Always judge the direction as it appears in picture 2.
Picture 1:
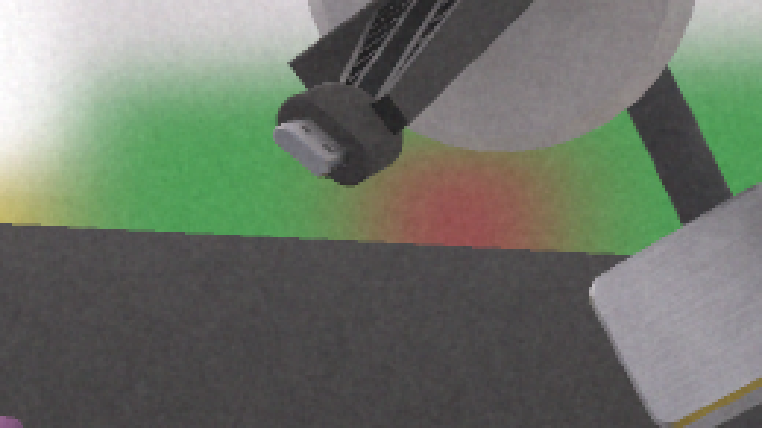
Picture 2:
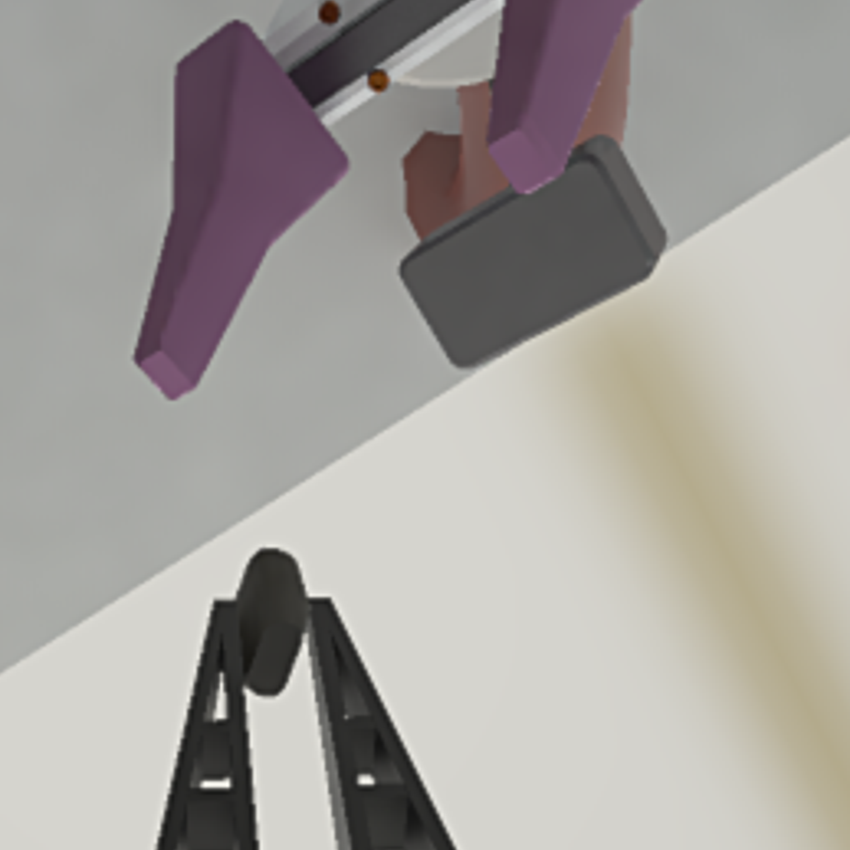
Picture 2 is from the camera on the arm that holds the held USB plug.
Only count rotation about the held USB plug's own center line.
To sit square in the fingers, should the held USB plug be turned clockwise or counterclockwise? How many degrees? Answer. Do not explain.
19° counterclockwise
